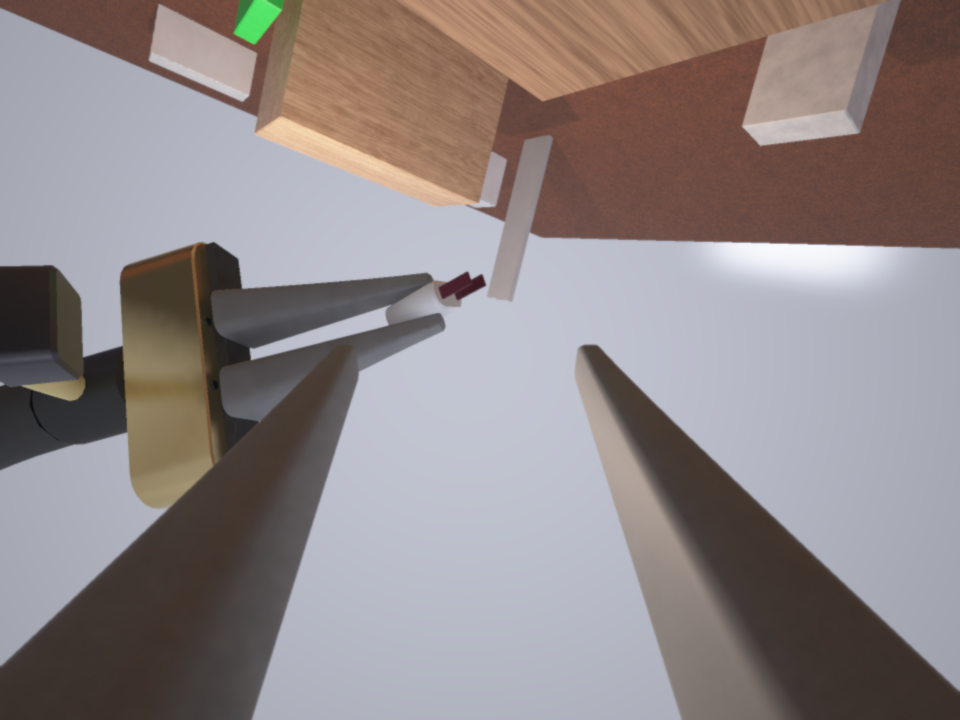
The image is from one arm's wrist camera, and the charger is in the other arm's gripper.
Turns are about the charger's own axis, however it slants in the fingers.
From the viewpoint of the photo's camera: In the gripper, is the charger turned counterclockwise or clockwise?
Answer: Counterclockwise
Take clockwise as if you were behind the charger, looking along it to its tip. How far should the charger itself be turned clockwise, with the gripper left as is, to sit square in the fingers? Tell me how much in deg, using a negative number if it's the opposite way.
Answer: -7
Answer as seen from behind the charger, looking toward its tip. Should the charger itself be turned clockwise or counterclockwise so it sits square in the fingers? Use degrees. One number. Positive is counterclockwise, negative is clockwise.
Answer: 7
